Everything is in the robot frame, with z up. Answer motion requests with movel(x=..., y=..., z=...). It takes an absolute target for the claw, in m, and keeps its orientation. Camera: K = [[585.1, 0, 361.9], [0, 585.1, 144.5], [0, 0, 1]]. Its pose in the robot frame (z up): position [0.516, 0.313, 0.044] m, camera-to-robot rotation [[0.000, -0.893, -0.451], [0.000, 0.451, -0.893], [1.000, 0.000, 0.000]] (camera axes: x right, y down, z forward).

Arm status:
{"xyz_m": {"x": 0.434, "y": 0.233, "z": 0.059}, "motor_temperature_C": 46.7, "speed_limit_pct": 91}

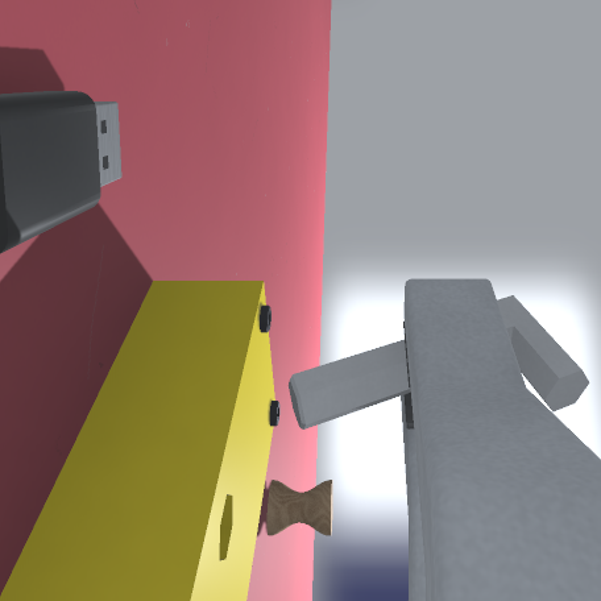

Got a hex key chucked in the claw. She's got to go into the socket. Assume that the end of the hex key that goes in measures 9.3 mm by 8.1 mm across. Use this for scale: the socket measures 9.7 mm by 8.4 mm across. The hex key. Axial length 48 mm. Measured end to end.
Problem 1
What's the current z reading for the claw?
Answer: 0.059 m

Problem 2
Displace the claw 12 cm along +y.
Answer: movel(x=0.434, y=0.353, z=0.059)

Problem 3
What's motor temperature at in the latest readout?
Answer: 46.7 C

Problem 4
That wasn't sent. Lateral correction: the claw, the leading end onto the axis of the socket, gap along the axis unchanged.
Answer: movel(x=0.423, y=0.246, z=0.059)
